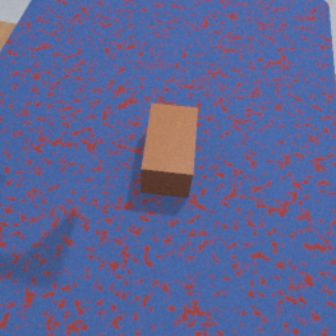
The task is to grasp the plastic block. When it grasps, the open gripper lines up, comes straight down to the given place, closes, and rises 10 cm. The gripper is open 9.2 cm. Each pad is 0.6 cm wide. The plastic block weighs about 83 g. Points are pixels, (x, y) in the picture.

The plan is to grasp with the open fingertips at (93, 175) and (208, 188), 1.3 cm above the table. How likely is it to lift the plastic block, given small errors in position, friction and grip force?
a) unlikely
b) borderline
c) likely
b
